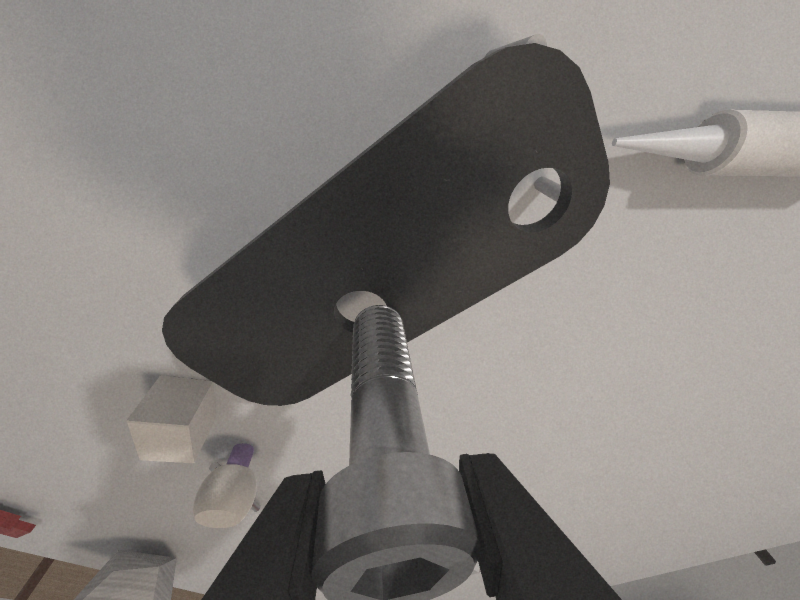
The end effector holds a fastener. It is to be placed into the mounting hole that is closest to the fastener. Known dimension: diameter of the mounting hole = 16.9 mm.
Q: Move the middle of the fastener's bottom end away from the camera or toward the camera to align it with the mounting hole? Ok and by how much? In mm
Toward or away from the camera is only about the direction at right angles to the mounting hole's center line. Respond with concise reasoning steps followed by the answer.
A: Tip at [378, 324], mounting hole at [361, 313]
Gap along the axis ≈ 1.8 mm
Pushed straight in, it lands at [378, 321]
Its miss has a component of 7.8 px away from the camera
Scale that way ≈ 2.5 px/mm
Offset = 7.8 / 2.5 = 3.1 mm
So: toward, 3.1 mm
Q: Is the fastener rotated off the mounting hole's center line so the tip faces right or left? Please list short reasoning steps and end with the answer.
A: Tip at [378, 324]
50 mm back along its center line: [392, 485]
If it were straight, that would be at [380, 495]
The difference has a component of 10.7 px right
At about 5.52 px/mm, that's 10.7 / 5.52 = 1.9 mm
Its rear end leans asin(1.9 / 50) = 2° that way, so its tip points left
So: left
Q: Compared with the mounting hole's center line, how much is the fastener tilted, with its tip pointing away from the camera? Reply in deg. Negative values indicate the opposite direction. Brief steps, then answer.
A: Tip at [378, 324]
50 mm back along its center line: [392, 485]
If it were straight, that would be at [380, 495]
The difference has a component of 9.0 px toward the camera
At about 2.67 px/mm, that's 9.0 / 2.67 = 3.4 mm
Its rear end leans asin(3.4 / 50) = 4° that way, so its tip points away from the camera
So: 4
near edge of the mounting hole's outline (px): [361, 290]
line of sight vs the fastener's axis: 35°
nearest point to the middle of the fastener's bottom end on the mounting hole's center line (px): [361, 316]
